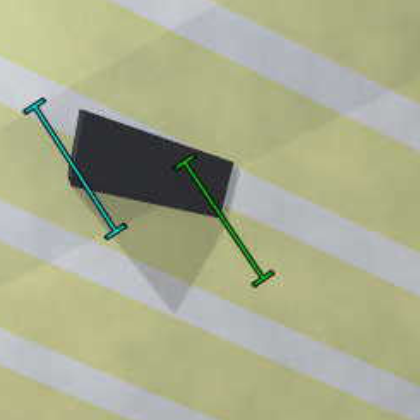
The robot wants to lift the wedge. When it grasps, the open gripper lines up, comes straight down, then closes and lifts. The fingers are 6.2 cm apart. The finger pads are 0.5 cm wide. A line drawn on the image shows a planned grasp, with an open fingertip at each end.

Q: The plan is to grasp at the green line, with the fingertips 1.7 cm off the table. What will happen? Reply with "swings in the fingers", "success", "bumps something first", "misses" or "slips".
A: bumps something first
